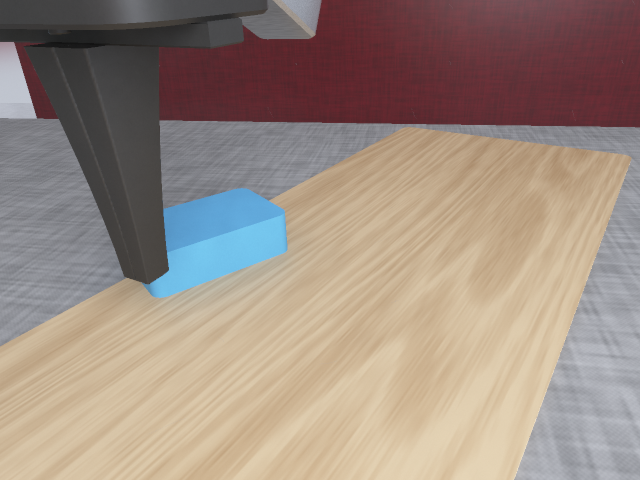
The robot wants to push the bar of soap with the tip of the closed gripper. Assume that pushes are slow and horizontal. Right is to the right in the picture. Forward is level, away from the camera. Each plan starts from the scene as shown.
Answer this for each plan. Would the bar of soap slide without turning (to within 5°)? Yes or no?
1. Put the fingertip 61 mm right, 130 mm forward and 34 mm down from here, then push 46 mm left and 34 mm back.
Yes
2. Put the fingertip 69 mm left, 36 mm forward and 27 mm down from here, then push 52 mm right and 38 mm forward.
Yes
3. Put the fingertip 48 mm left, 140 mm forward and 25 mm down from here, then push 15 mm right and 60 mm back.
No
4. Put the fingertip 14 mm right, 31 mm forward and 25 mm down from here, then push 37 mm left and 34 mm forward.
No
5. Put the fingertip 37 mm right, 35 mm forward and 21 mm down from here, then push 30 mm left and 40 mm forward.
Yes
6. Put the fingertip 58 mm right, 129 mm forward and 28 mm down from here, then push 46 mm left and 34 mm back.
Yes
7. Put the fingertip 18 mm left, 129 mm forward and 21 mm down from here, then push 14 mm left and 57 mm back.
No
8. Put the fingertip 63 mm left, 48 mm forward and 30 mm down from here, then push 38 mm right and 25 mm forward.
Yes
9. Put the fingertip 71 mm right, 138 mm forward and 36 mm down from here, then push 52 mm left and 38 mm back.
Yes
